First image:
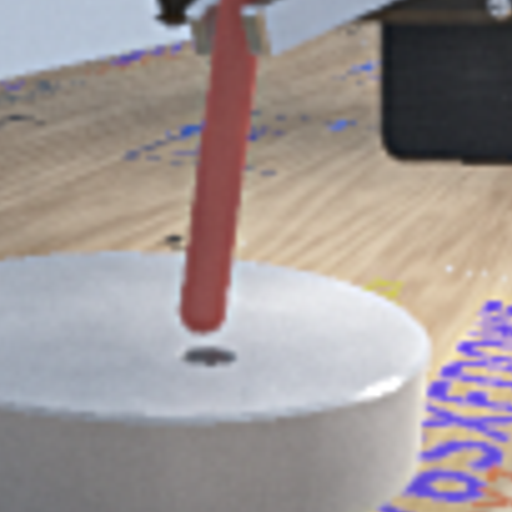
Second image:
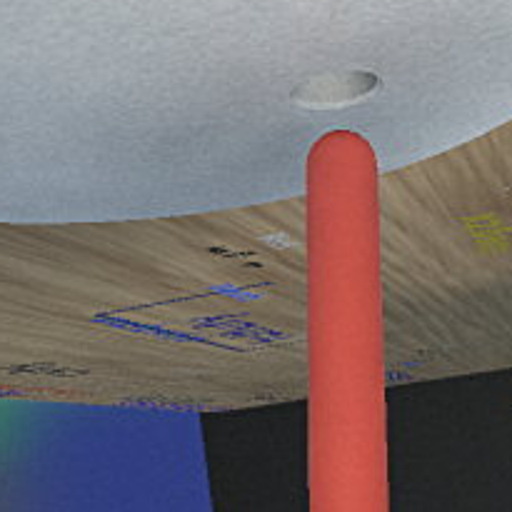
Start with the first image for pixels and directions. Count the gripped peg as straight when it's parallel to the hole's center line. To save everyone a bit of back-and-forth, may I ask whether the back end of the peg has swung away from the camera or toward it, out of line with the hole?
Away

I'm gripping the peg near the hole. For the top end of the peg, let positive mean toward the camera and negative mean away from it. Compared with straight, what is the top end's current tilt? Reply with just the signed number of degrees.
-17.4

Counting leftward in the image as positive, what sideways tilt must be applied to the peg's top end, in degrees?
4.4°

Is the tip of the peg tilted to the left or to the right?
The tip is tilted to the left.

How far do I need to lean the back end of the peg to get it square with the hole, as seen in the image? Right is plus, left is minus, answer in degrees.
-4.4°

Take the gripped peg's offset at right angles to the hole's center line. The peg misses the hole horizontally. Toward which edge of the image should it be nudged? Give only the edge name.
right

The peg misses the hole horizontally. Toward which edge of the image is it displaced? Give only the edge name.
left

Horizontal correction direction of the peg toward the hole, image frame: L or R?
R

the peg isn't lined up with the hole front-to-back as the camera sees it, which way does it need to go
back, away from the camera

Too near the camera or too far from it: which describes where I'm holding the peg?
Too near the camera.

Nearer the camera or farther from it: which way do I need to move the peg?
Farther from it.
